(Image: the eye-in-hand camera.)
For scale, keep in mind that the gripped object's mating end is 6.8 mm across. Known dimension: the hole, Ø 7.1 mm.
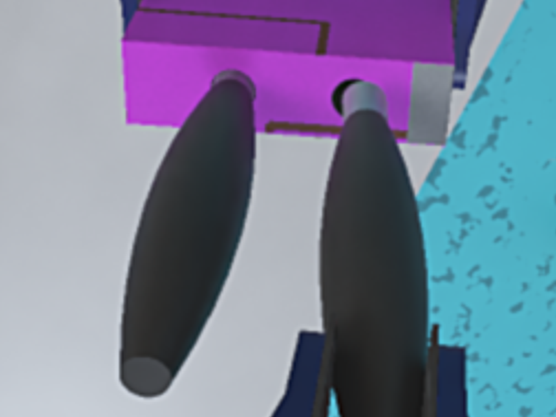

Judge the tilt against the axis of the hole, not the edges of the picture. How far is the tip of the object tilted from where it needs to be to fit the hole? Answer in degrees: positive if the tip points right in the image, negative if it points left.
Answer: -3°

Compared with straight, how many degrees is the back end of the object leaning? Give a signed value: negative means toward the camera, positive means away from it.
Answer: +2°

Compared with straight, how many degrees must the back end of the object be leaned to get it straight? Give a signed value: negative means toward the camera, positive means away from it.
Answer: -2°

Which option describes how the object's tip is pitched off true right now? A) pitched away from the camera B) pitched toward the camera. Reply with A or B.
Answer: B

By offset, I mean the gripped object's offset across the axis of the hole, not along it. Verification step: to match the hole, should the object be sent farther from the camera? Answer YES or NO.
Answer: YES

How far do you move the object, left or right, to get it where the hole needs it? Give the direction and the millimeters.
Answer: 1.6 mm left

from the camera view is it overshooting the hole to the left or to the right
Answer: to the right
